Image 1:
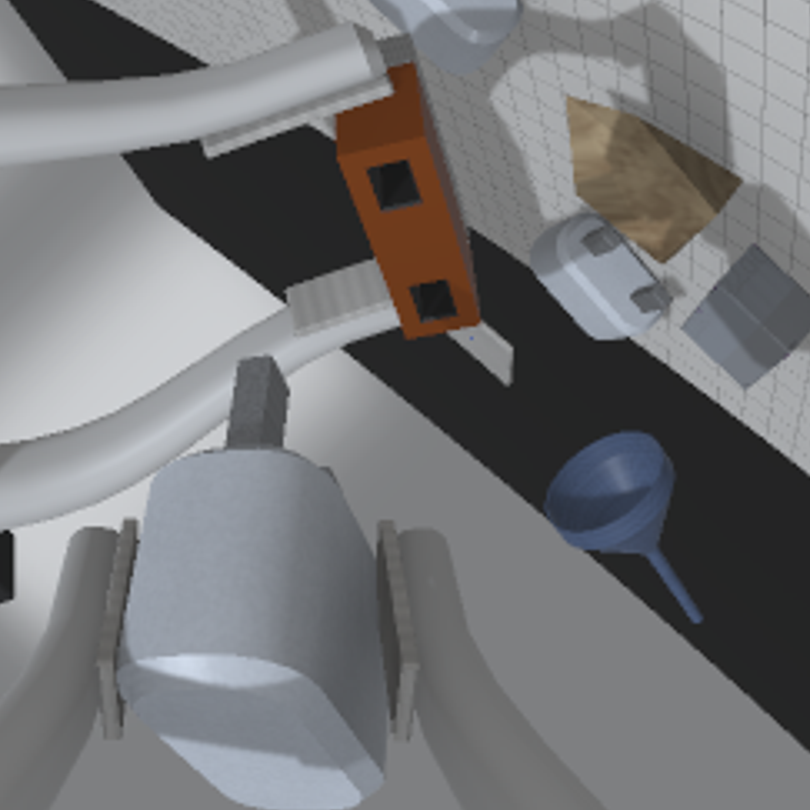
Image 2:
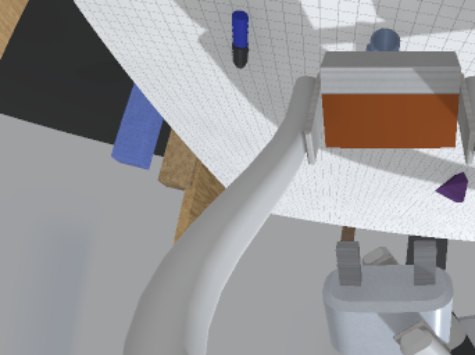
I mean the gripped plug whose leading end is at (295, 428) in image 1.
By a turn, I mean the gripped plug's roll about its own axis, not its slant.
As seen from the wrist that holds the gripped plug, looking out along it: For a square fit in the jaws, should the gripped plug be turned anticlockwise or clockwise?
Clockwise

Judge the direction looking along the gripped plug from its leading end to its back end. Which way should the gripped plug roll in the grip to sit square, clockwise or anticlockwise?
Anticlockwise
